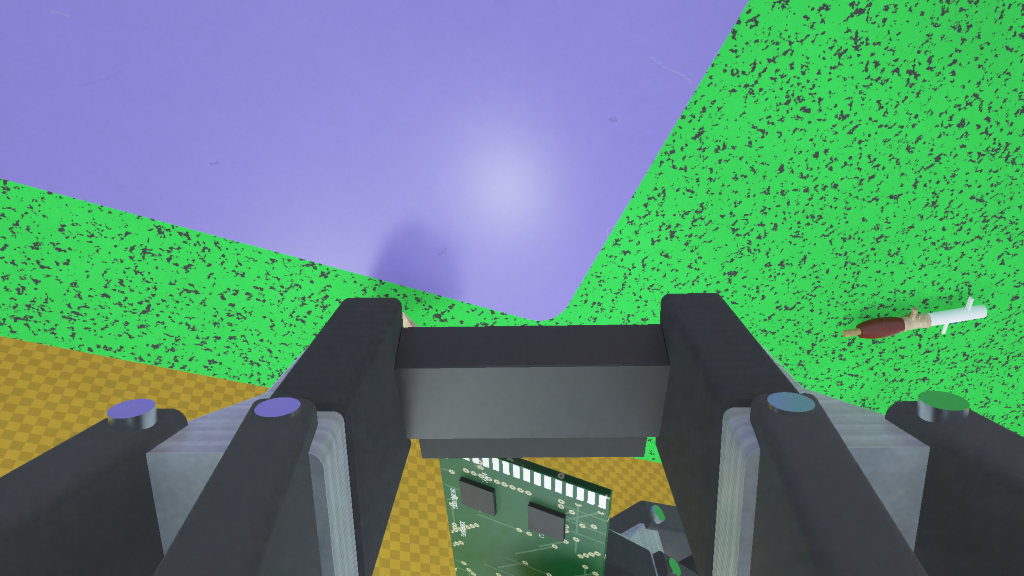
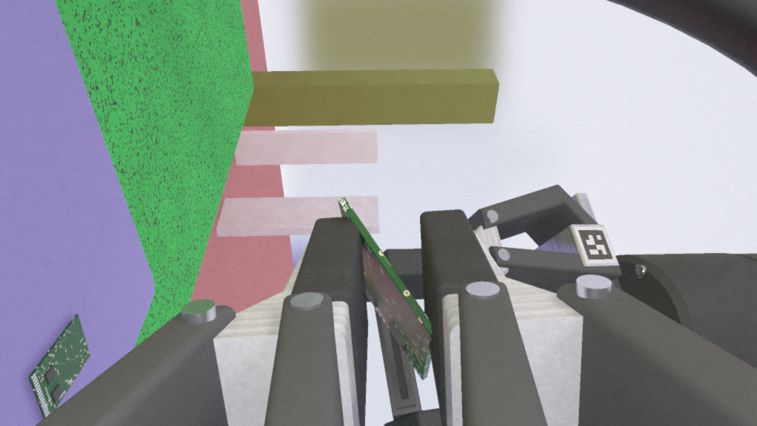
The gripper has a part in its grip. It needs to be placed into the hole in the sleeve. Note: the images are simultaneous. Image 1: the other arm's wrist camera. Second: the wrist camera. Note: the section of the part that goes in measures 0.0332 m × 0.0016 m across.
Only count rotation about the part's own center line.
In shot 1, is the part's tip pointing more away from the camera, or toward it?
toward

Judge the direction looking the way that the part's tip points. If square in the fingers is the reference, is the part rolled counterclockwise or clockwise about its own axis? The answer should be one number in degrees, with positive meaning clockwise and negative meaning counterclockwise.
-30
